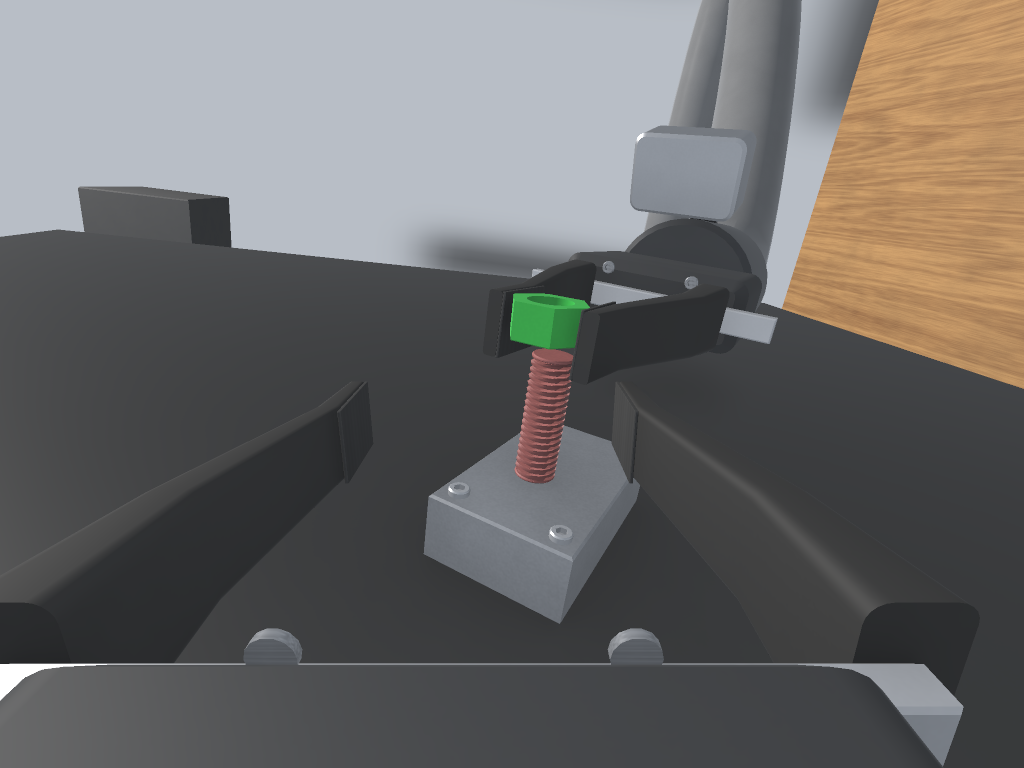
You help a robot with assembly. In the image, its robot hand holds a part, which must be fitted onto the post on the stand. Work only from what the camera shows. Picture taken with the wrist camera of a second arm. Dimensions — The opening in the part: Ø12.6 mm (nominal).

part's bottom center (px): (545, 338)
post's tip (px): (554, 354)
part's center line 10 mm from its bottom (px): (550, 301)
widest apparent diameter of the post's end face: 44 px
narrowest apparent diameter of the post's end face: 12 px
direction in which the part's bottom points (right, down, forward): [-0.10, 0.94, 0.33]
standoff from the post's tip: 3.3 mm
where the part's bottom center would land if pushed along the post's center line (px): (544, 350)
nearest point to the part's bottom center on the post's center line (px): (556, 342)

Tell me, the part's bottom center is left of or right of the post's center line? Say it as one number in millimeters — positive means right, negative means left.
-2.8

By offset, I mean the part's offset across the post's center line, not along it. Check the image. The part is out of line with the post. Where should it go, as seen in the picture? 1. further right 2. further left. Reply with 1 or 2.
1

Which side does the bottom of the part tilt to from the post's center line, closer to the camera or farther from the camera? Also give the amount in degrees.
closer, 1 deg
